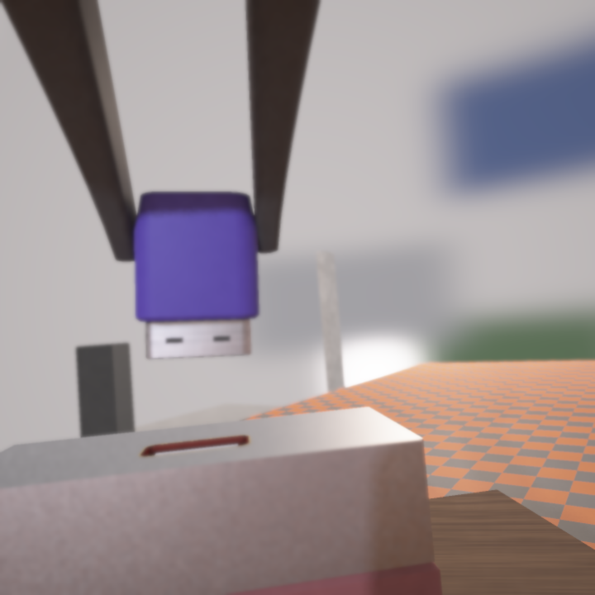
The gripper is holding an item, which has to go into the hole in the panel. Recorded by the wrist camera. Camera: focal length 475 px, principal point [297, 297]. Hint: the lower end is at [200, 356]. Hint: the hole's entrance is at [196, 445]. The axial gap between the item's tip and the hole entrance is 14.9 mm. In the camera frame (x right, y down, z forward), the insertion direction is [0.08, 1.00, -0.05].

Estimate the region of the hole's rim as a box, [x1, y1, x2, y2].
[138, 434, 249, 457]
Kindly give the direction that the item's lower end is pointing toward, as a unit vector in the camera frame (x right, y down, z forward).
[0.03, 1.00, -0.06]
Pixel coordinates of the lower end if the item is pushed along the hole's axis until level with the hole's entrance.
[206, 444]
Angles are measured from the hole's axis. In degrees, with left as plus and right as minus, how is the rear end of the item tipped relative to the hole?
-3°
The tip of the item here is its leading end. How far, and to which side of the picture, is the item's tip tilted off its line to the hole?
3° to the left
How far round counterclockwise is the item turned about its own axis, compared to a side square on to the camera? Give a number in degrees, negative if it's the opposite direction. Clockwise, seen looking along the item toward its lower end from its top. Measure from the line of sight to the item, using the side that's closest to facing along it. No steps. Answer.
-4
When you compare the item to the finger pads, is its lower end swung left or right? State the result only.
Left
